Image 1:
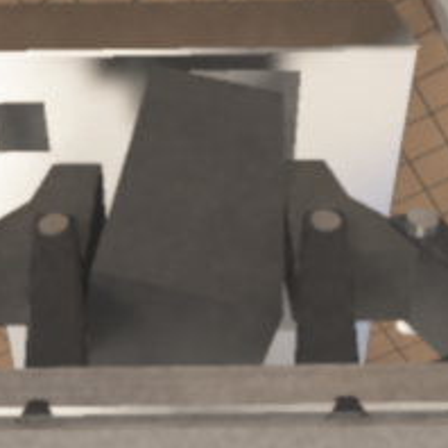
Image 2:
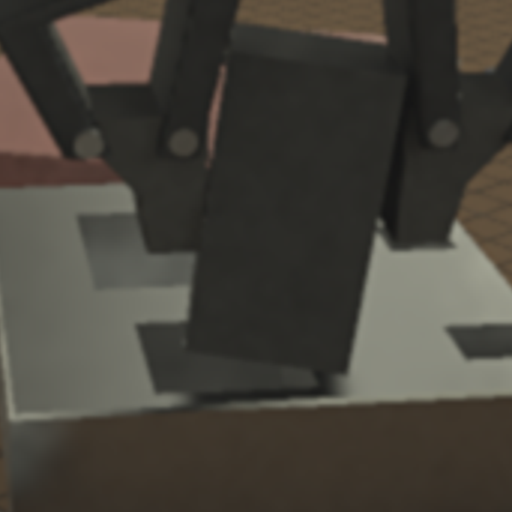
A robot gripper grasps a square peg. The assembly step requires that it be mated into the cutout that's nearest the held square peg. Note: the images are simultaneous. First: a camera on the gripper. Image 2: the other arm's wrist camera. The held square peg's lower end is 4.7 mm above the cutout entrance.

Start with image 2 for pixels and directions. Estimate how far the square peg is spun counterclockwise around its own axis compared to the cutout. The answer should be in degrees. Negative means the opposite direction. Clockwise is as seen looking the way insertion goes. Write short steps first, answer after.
Across its tip, its midline runs from [186, 322] to [343, 345]
Matched to the cutout, that would run from [187, 328] to [340, 340]
So it's rolled about 11° clockwise
=> -11
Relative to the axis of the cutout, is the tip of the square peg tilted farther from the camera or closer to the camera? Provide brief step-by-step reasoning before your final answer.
If it were straight, the square peg would be seen about 64° from end-on
It's seen about 70° from end-on
Its rear end leans 70 - 64 = 6° farther from the camera, so its tip points closer to the camera
=> closer
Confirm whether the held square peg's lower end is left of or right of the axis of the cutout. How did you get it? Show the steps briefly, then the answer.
Tip at [264, 334], cutout at [222, 353]
Gap along the axis ≈ 4.7 mm
Pushed straight in, it lands at [263, 357]
Its miss has a component of 40.9 px right
Scale that way ≈ 5.65 px/mm
Offset = 40.9 / 5.65 = 7.2 mm
=> right
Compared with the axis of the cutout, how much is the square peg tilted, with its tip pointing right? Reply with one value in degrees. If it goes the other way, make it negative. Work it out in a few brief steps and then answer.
Tip at [264, 334]
50 mm back along its center line: [313, 55]
If it were straight, that would be at [278, 58]
The difference has a component of 35.8 px right
At about 6.12 px/mm, that's 35.8 / 6.12 = 5.8 mm
Its rear end leans asin(5.8 / 50) = 7° that way, so its tip points left
=> -7
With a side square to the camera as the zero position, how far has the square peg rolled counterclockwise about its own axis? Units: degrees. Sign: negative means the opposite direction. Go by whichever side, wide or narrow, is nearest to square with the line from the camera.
+4
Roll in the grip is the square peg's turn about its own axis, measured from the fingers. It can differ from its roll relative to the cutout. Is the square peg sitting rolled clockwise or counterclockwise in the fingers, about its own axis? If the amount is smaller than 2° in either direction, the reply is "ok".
clockwise
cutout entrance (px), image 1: [234, 124]
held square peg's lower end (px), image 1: [205, 128]
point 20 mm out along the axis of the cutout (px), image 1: [242, 184]
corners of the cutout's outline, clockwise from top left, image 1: [171, 71], [301, 69], [293, 173], [173, 174]
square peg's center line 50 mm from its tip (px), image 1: [172, 341]
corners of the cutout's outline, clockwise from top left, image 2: [134, 323], [284, 316], [318, 386], [155, 394]
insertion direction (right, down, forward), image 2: [0.00, 0.91, 0.42]
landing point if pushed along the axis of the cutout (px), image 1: [204, 116]
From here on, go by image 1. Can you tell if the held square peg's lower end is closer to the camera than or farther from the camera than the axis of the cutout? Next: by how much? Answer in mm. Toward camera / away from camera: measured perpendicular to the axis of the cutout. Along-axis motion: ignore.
closer, 3.0 mm
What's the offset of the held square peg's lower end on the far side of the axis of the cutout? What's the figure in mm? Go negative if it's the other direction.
-3.0
